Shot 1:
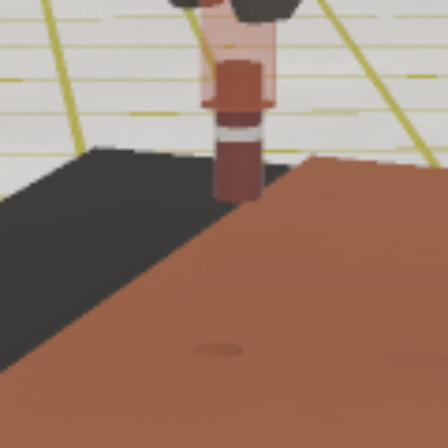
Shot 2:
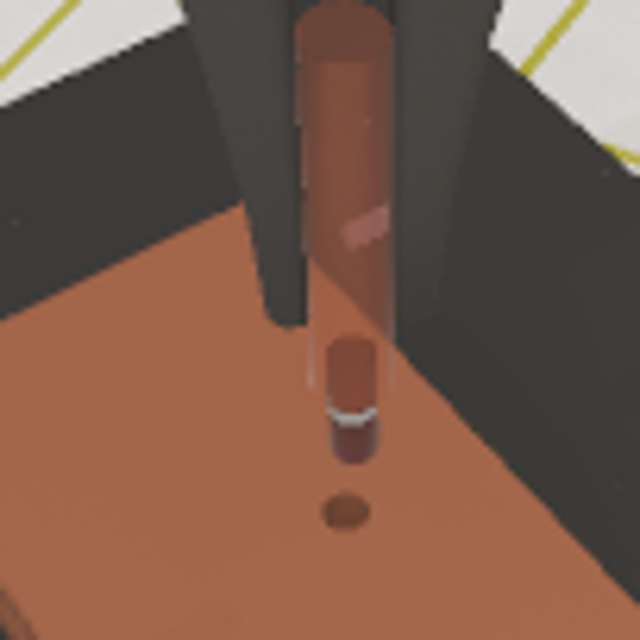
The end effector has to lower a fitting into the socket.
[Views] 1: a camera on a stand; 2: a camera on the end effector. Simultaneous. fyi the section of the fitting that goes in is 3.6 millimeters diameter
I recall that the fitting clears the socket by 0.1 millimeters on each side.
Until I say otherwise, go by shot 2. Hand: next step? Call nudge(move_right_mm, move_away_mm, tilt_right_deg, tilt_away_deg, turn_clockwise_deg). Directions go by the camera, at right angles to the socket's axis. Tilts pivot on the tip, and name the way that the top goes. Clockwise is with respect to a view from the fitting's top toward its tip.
nudge(-1.0, 2.6, -1, 0, 0)
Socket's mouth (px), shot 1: (217, 349)
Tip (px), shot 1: (238, 197)
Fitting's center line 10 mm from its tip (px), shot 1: (238, 65)
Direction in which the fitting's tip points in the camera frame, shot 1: [0.00, 0.96, 0.27]
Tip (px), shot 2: (353, 446)
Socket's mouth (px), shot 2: (345, 511)
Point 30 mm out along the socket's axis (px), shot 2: (325, 235)
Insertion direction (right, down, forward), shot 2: [0.06, 0.60, 0.80]
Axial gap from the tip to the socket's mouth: 11.1 mm
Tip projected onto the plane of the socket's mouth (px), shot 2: (359, 538)
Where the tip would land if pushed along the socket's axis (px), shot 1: (236, 340)
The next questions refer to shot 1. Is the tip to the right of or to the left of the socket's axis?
Right
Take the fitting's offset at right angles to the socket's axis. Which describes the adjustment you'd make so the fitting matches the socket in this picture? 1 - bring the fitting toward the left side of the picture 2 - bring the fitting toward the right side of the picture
1
